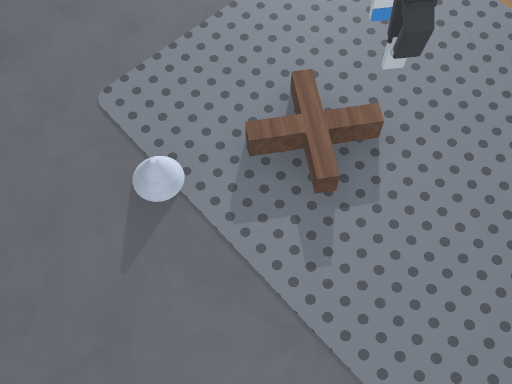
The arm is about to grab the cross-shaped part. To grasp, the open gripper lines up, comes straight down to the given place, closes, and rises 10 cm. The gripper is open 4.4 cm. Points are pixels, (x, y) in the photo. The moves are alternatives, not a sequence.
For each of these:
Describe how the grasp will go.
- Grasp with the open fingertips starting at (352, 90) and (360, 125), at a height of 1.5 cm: A finger hits the cross-shaped part on the way in.
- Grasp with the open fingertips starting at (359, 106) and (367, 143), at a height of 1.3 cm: It's held firmly, and lifts cleanly.
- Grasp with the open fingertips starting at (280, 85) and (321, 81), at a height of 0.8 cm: It's held firmly, and lifts cleanly.
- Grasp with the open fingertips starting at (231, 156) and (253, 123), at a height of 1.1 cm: It slips out as the fingers close.
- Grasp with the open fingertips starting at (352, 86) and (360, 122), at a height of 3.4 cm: The fingers miss it, and close on air.
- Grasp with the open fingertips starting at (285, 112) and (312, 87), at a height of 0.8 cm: A finger hits the cross-shaped part on the way in.
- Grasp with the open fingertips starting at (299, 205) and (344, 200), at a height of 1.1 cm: The fingers miss it, and close on air.
